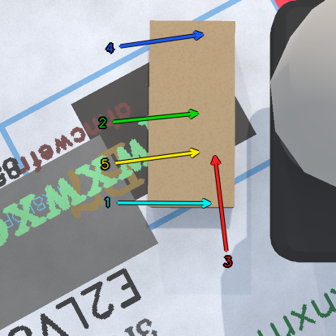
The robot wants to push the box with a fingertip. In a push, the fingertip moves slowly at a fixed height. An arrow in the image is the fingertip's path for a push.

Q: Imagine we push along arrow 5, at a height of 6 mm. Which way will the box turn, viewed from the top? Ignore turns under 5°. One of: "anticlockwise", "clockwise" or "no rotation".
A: anticlockwise
